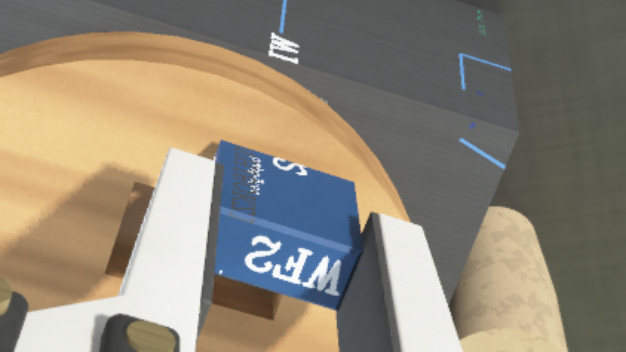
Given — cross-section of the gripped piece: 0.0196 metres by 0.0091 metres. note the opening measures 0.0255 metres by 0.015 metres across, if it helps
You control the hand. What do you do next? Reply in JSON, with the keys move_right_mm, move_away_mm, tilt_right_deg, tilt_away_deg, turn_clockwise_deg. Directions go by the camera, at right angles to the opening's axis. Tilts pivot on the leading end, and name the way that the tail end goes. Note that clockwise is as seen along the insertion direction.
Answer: {"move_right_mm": -10.2, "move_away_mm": 10.7, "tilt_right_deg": 2, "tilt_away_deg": -2, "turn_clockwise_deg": -1}
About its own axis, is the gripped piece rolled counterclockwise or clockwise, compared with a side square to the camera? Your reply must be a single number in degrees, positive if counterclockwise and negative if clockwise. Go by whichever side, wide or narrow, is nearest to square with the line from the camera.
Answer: -19
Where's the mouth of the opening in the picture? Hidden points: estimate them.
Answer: (205, 252)
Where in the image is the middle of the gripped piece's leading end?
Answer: (277, 187)
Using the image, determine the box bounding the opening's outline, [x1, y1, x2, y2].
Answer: [104, 181, 306, 320]
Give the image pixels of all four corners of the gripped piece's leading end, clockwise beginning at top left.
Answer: (223, 142), (348, 182), (329, 230), (205, 191)
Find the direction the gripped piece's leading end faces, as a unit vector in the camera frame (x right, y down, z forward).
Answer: [-0.02, -0.31, 0.95]
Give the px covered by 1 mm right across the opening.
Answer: 7.0
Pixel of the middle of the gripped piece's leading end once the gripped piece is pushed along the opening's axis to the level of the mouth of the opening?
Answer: (276, 182)
